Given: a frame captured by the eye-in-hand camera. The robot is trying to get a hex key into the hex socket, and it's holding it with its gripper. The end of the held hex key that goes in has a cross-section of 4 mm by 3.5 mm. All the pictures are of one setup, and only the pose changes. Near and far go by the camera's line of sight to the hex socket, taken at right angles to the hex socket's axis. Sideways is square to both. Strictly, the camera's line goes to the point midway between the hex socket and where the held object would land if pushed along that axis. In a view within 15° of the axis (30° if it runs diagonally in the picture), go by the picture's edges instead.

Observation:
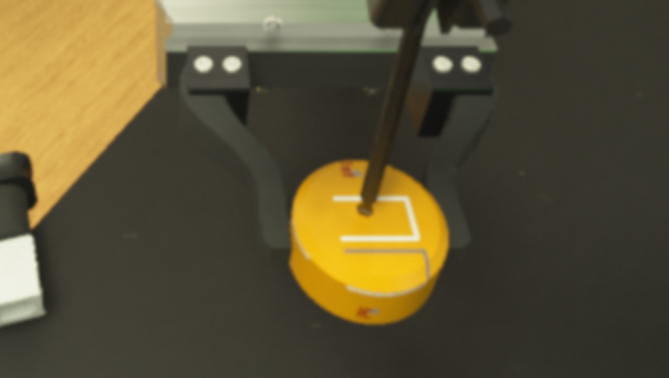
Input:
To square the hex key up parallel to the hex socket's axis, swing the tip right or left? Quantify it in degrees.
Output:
0.0 deg
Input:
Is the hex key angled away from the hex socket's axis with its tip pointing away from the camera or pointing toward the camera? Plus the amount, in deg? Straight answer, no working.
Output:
0.0 deg
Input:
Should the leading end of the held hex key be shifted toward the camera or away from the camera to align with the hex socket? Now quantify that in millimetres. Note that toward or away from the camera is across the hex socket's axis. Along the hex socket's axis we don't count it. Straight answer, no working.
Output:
0.0 mm
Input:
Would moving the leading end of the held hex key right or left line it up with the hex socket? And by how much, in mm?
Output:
0.0 mm
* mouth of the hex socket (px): (365, 209)

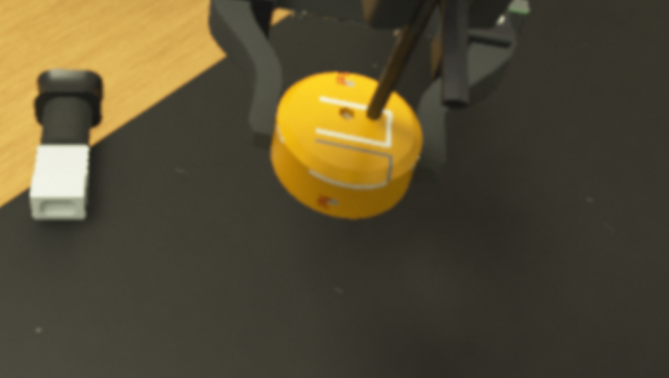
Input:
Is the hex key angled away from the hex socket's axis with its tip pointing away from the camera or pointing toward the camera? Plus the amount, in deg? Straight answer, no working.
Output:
21.0 deg away
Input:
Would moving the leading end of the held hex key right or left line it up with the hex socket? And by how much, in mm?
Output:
6.1 mm left
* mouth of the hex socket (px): (346, 113)

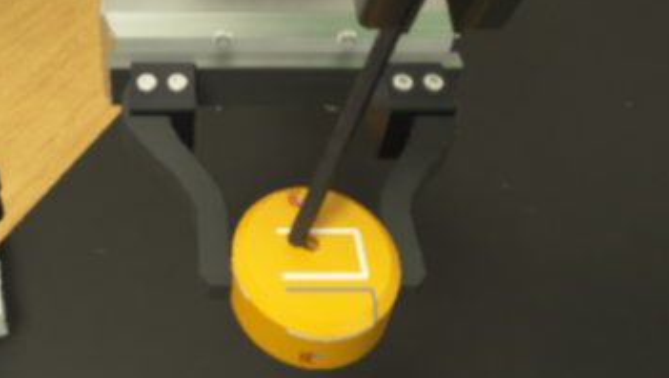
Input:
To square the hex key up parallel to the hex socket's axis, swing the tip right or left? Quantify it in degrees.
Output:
10.6 deg right
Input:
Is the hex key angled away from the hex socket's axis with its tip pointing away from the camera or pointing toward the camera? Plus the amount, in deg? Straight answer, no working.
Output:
17.0 deg toward
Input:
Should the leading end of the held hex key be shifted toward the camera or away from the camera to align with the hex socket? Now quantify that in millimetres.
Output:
1.1 mm away
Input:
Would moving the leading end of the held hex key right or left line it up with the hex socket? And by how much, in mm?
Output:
3.4 mm right
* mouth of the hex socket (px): (310, 243)

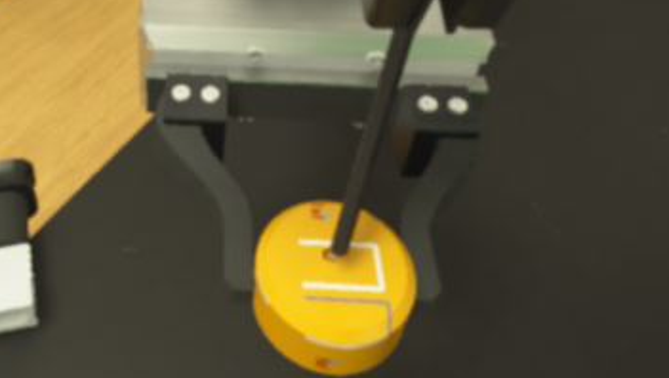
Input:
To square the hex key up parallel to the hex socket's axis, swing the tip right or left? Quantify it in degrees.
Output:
2.1 deg right
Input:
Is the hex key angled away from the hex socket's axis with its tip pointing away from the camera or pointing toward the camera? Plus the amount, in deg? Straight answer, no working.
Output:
15.9 deg toward
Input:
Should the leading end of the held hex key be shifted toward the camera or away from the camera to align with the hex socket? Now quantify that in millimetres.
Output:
4.6 mm away
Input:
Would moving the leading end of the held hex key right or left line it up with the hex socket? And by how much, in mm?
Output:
1.4 mm left
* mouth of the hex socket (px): (330, 255)

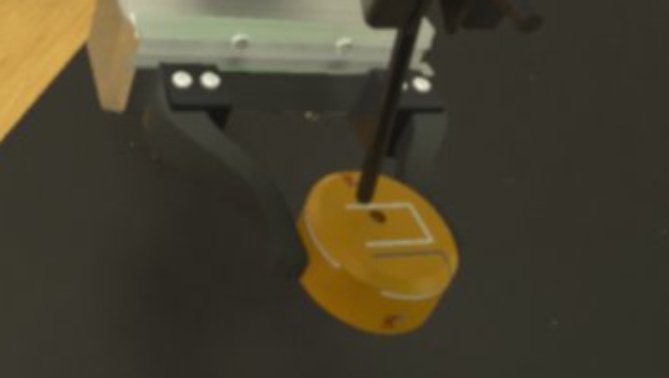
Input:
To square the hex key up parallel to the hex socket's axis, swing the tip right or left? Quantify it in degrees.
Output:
6.5 deg left
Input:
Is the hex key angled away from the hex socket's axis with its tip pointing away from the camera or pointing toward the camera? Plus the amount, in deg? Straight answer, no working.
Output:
13.5 deg away
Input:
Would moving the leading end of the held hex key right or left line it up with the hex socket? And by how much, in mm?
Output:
4.5 mm right
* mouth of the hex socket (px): (377, 216)

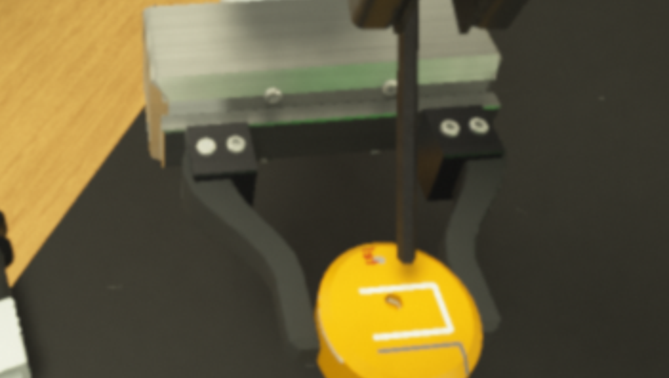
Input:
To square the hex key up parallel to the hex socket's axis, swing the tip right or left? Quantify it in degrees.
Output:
13.5 deg left
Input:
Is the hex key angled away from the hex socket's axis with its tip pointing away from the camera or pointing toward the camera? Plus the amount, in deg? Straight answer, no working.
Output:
11.1 deg toward
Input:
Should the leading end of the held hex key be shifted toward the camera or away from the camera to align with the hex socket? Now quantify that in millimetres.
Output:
1.0 mm toward
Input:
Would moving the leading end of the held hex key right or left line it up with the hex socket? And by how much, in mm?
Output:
0.5 mm right
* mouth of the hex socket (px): (393, 301)

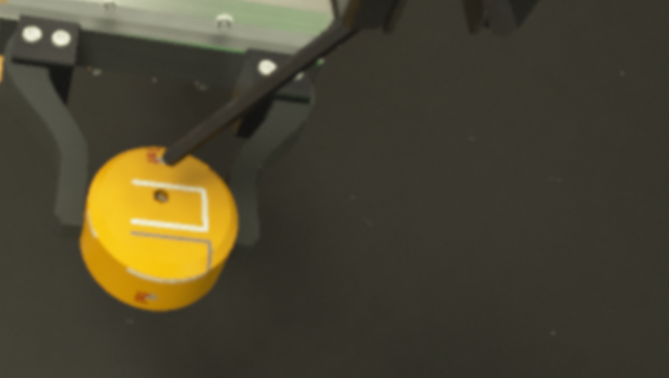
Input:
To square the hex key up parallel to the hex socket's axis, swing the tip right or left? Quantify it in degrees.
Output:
28.0 deg right
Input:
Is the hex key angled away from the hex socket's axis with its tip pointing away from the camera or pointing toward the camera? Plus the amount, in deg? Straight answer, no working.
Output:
8.3 deg toward
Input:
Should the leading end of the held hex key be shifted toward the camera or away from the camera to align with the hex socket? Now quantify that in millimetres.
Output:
2.6 mm away
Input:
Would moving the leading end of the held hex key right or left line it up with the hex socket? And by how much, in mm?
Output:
1.2 mm right
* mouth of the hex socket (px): (161, 196)

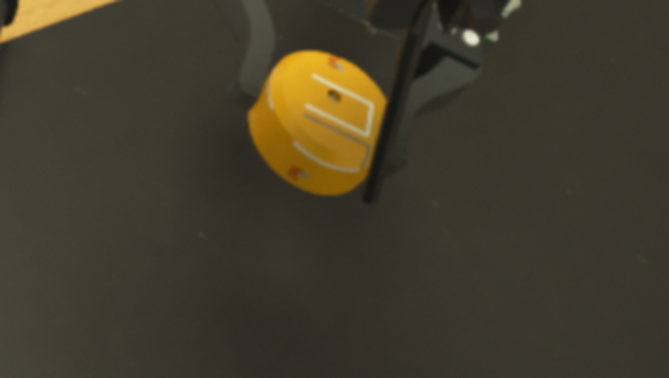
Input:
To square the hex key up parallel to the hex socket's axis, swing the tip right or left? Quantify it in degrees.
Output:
18.7 deg left
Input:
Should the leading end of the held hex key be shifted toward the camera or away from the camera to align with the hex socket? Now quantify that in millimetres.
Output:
20.8 mm away
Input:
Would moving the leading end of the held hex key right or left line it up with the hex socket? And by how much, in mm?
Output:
22.8 mm left
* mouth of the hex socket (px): (334, 95)
